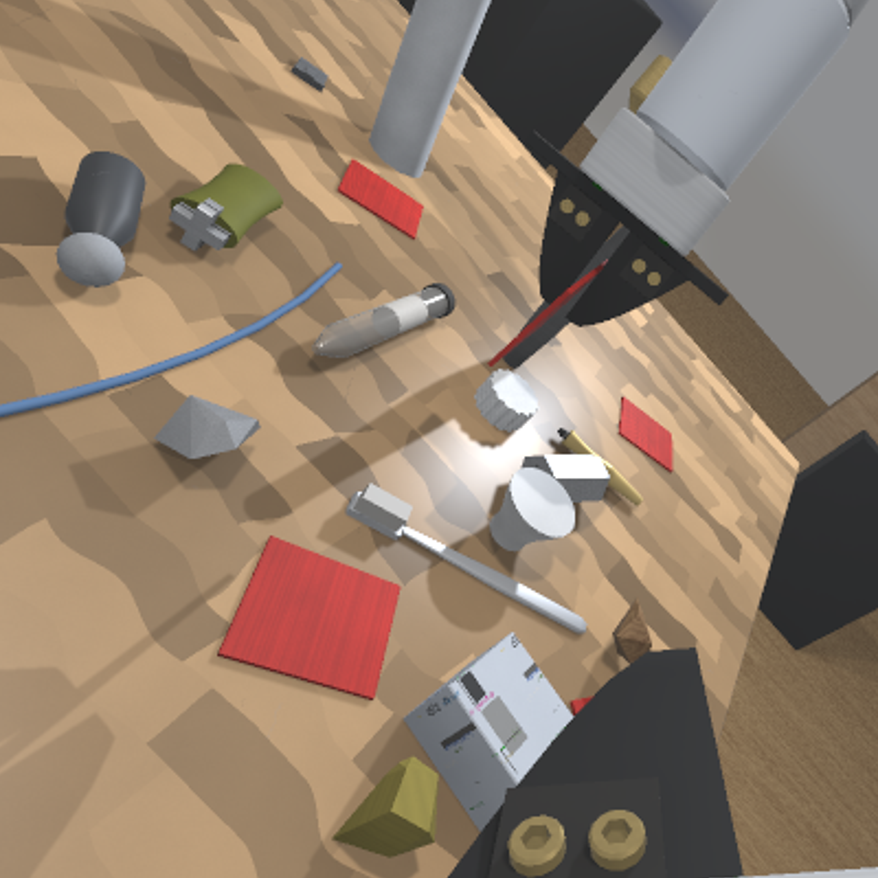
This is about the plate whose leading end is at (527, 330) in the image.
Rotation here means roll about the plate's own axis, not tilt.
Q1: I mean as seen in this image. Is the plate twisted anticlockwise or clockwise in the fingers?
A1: Clockwise

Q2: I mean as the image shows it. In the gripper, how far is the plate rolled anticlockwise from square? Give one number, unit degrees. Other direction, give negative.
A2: -10.6

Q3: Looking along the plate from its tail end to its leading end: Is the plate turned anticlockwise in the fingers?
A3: Yes
